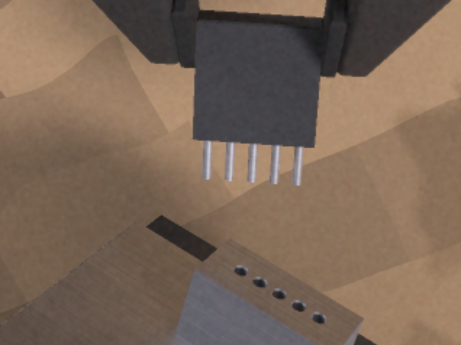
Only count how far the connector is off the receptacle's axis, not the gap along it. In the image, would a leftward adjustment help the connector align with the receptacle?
No
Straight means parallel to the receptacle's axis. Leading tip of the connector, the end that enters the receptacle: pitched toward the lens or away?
Toward the lens
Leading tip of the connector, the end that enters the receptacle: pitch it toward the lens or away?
Away
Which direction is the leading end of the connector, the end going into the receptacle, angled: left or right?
right
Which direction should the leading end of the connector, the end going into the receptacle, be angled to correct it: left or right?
left
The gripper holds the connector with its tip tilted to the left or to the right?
The tip is tilted to the right.
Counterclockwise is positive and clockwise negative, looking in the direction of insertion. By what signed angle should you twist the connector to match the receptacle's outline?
-26°
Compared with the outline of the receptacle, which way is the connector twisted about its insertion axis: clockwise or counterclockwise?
It's twisted counterclockwise.
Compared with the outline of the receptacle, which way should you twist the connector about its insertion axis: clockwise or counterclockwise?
Twist it clockwise.
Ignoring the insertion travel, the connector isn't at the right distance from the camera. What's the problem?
It's too far from the camera.
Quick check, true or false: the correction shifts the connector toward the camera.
True
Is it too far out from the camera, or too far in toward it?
Too far out from the camera, 8 mm.
